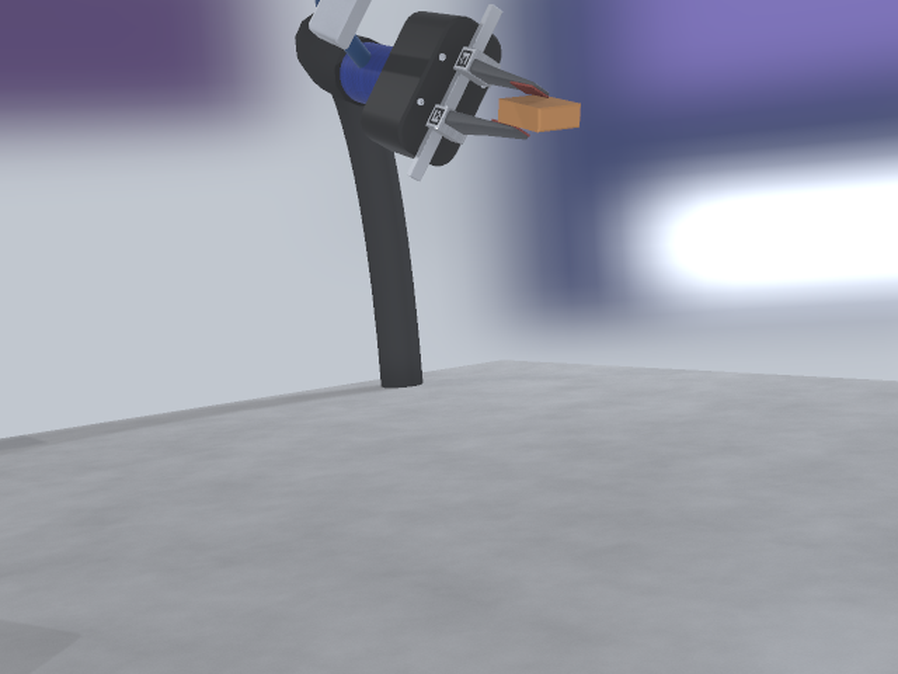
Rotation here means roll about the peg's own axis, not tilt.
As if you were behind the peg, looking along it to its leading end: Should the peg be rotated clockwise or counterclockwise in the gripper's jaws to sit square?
Counterclockwise

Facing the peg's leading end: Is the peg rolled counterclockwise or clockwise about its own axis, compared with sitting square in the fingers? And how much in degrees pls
Counterclockwise, 31 degrees

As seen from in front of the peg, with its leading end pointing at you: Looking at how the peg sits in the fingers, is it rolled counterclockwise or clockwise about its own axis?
Counterclockwise

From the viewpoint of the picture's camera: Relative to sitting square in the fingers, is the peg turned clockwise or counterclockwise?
Counterclockwise
